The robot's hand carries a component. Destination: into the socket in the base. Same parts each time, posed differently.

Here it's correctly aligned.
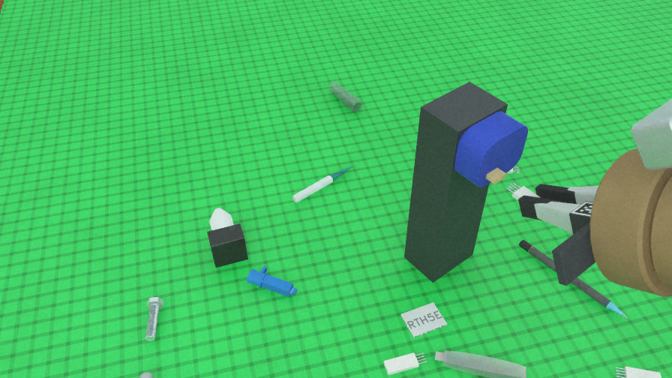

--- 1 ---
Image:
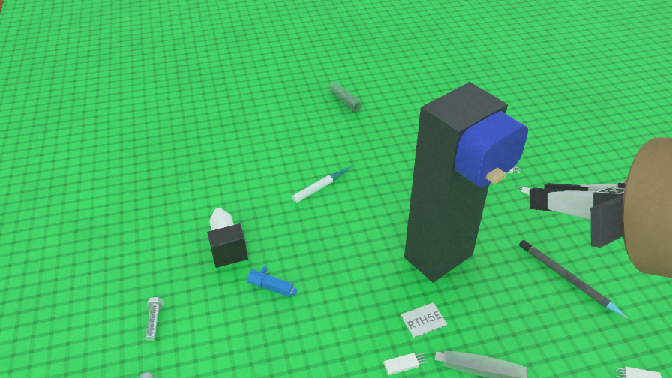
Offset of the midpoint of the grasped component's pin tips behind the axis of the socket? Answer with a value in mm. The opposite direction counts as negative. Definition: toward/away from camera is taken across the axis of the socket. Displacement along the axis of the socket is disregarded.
6
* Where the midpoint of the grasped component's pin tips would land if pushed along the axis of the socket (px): (505, 177)

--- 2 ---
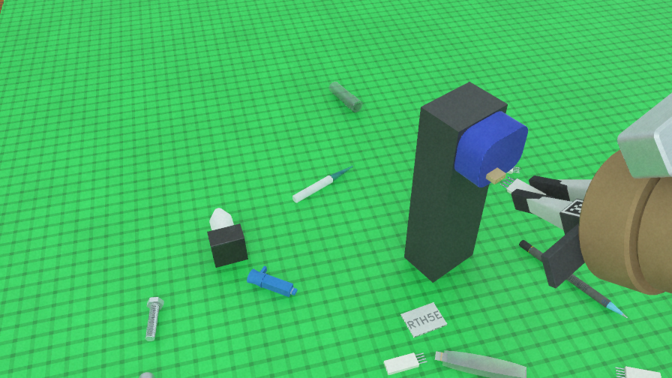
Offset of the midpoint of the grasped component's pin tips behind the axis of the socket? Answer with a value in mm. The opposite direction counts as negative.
1
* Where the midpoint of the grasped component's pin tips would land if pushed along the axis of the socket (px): (501, 178)

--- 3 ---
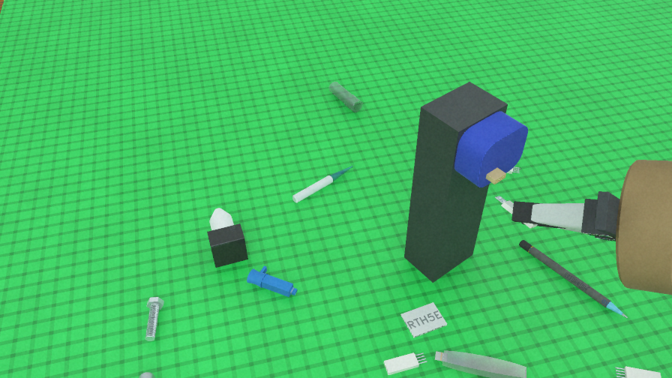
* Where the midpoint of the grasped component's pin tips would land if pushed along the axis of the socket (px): (491, 192)
